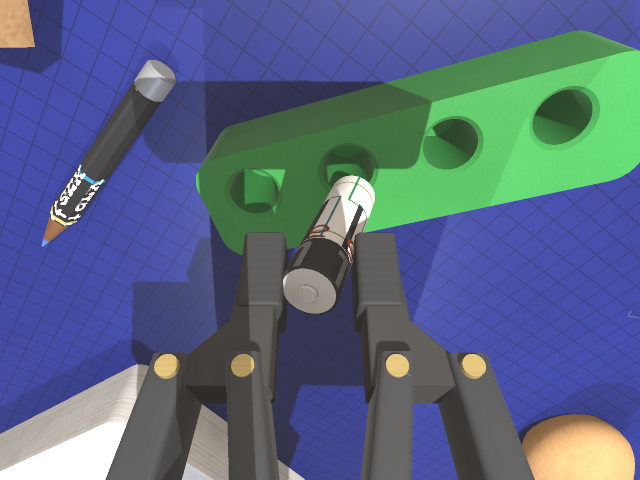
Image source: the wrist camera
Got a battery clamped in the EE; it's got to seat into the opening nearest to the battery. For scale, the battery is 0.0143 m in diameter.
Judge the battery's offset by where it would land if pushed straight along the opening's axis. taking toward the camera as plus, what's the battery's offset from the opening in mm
-7 mm

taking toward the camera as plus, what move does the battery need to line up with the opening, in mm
+7 mm

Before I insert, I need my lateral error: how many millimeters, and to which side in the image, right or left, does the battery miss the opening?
1 mm, right

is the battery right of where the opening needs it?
yes

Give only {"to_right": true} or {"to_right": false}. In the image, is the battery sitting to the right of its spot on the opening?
{"to_right": true}

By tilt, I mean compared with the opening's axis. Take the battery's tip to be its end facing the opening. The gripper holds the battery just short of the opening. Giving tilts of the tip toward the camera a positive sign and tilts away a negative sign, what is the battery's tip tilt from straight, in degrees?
-3°

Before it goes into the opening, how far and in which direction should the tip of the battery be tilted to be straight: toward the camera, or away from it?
3° toward the camera

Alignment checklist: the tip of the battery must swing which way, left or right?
left

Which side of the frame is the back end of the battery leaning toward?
Left

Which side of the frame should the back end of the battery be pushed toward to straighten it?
Right
